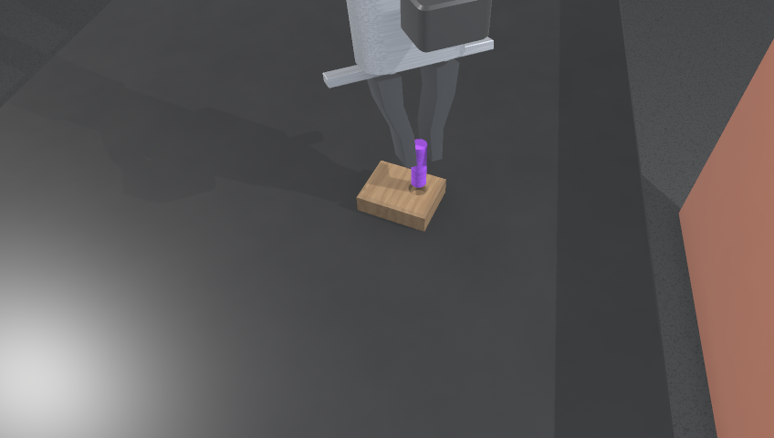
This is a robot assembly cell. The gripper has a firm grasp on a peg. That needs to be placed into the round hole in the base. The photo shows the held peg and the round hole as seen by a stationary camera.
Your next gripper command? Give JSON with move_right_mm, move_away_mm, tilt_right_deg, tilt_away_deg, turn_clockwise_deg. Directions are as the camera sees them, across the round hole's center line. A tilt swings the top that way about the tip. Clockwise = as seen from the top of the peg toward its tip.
{"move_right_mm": -0.1, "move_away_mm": 0.2, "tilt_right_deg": 0, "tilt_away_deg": 0, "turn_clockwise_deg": 0}
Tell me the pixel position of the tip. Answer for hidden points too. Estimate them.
(418, 182)
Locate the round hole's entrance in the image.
(418, 188)
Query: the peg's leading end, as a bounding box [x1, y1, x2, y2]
[411, 176, 426, 187]
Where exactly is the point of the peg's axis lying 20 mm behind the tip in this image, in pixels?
(418, 161)
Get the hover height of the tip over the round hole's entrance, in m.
0.0062
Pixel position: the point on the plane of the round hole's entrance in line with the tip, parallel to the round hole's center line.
(418, 188)
